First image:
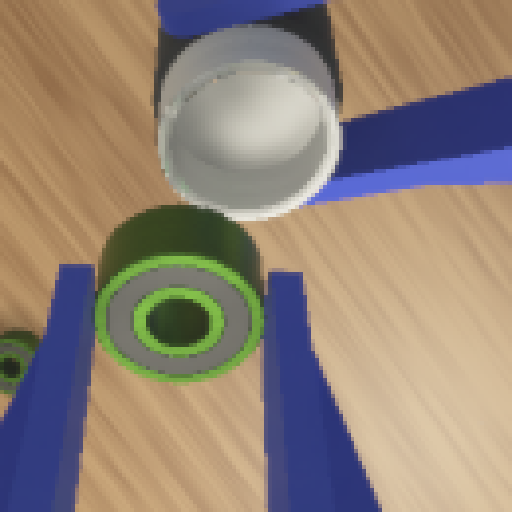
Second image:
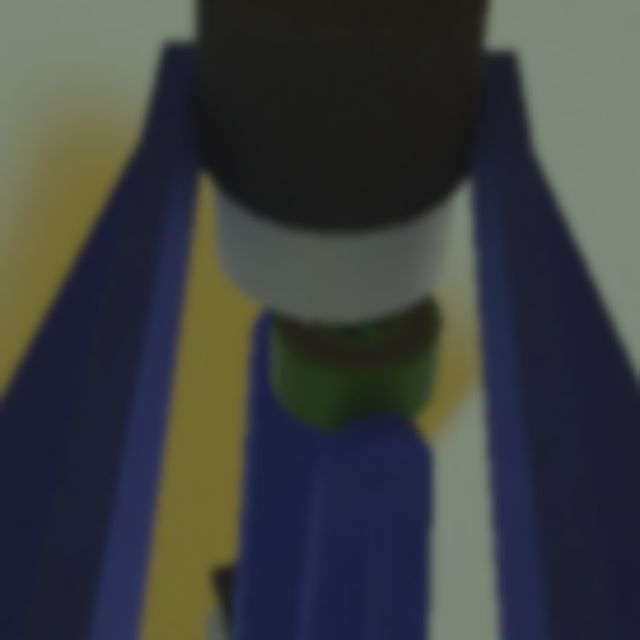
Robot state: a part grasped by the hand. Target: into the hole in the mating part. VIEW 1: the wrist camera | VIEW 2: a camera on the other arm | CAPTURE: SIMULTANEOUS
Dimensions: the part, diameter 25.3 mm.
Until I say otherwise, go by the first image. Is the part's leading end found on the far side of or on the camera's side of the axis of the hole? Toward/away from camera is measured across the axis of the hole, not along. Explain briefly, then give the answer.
The first image: leading end at (180, 271), hole at (248, 146)
The second image: leading end at (356, 315), hole at (332, 244)
Let g be the gap along the axis, d the offset away from the first image's camera, and s the offset to the right in the first image
s ≈ -10.8 mm
In the first image it looks 18.4 mm out along the axis: 0.52 g + 0.85 d + 0.05 s = 18.4
In the second image it looks 10.2 mm out along the axis: 0.78 g - 0.21 d + 0.59 s = 10.2
Solving: g = 23.4 mm, d = 8.0 mm
Answer: far side
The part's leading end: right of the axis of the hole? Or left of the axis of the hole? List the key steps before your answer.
Leading end at (180, 271), hole at (248, 146)
Gap along the axis ≈ 23.2 mm
Pushed straight in, it lands at (183, 187)
Its miss has a component of 64.5 px left
Scale that way ≈ 5.97 px/mm
Offset = 64.5 / 5.97 = 10.8 mm
Answer: left
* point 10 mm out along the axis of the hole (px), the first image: (249, 180)
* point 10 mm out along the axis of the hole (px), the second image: (330, 303)
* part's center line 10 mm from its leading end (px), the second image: (354, 365)
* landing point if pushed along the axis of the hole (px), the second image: (362, 187)
